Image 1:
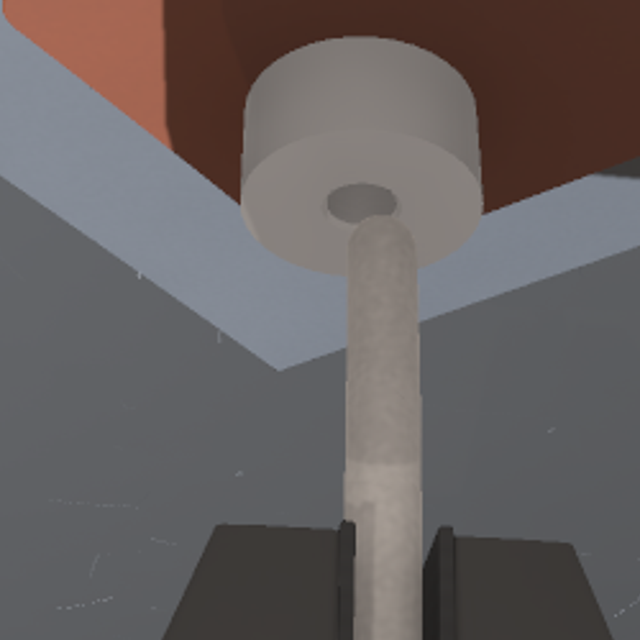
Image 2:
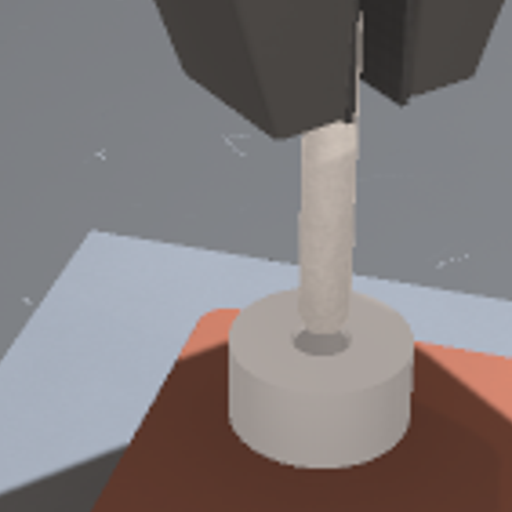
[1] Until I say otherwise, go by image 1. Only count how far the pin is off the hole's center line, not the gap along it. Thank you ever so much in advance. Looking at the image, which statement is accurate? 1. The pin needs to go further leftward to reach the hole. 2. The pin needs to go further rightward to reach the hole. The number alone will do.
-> 1
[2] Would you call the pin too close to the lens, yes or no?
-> Yes
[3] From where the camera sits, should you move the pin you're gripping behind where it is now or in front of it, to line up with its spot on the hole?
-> Behind
